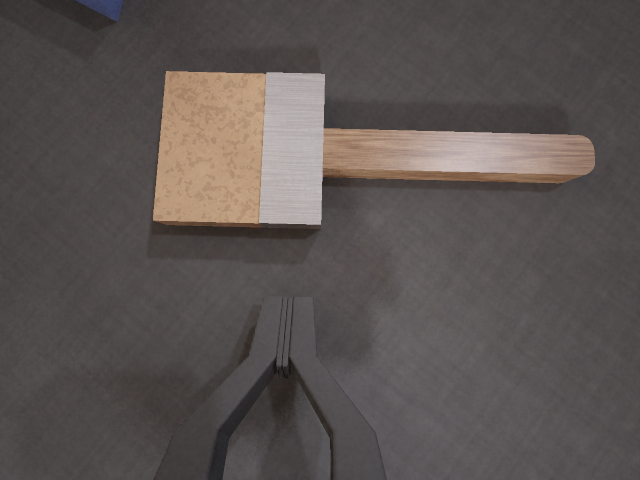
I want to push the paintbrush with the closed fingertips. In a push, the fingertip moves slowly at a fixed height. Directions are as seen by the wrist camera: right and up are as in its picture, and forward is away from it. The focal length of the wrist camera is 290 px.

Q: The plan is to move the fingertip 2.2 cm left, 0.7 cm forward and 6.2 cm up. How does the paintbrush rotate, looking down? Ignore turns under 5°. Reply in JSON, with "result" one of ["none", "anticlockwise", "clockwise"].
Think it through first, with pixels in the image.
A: The push goes from (289, 304) to (242, 162).
In the image, it goes mostly up.
The center of mass is at (316, 153).
The push's line passes left of the center of mass.
Pushing up, left of the center of mass, turns it clockwise.
Answer: {"result": "clockwise"}

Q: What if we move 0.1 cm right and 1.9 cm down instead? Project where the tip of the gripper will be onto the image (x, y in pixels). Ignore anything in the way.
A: (292, 350)
